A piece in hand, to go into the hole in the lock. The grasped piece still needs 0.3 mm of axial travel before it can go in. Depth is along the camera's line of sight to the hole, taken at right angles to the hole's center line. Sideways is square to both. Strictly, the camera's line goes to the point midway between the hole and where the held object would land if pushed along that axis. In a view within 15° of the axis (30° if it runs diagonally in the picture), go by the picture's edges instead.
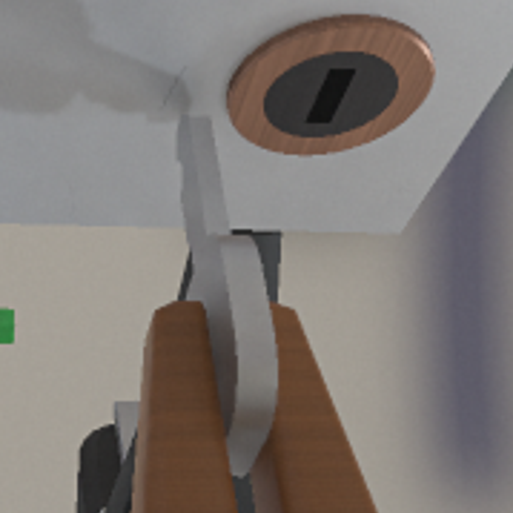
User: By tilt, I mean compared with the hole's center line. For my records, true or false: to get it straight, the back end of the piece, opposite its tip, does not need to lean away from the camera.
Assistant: False
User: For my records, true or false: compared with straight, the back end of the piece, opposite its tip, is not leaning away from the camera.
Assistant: True
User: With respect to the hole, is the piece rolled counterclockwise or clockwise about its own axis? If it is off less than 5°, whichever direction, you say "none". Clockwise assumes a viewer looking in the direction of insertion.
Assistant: none
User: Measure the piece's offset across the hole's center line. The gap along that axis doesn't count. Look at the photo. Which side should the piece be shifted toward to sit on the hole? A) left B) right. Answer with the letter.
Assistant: B
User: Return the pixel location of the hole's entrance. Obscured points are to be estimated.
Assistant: (329, 96)
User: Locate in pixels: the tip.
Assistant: (189, 123)
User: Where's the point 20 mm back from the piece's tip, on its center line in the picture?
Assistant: (210, 261)
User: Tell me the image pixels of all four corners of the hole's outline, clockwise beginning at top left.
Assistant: (329, 67), (356, 68), (329, 123), (304, 122)
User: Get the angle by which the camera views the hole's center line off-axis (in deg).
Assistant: 51
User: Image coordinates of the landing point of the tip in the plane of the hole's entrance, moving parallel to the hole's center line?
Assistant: (189, 121)
